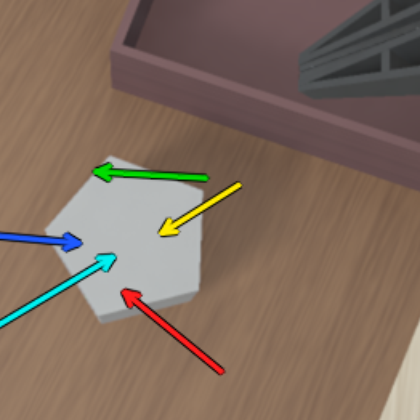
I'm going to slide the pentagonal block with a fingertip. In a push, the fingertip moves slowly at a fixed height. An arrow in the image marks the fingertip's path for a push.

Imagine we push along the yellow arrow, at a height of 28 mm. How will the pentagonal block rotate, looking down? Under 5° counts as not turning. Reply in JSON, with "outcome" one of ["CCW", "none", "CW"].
{"outcome": "none"}
